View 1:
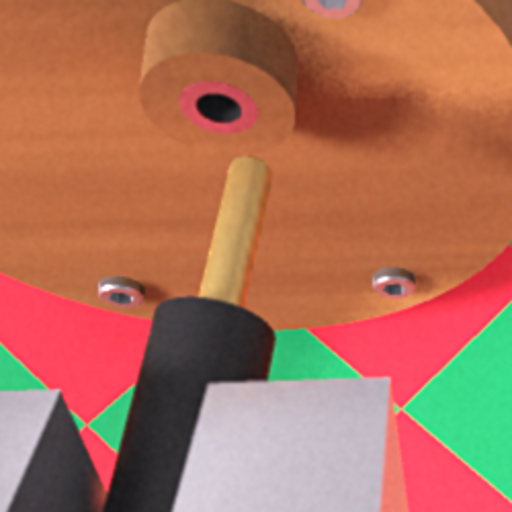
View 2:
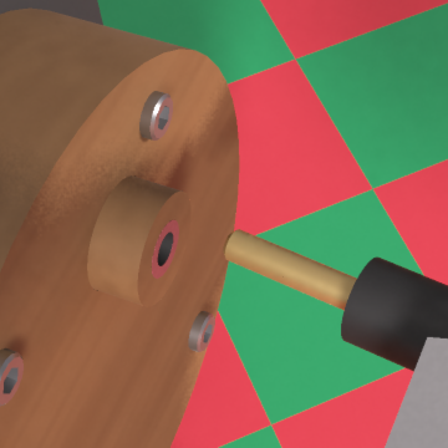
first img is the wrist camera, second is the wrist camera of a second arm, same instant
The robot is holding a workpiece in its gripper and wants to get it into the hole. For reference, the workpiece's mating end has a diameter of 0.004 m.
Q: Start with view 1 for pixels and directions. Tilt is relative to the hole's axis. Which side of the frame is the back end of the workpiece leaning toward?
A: Left
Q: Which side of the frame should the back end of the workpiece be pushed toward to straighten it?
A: Right
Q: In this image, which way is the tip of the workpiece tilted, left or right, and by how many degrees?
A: Right, 7 degrees
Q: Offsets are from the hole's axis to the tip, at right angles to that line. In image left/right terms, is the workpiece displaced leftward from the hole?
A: No
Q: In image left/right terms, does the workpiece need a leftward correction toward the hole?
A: Yes
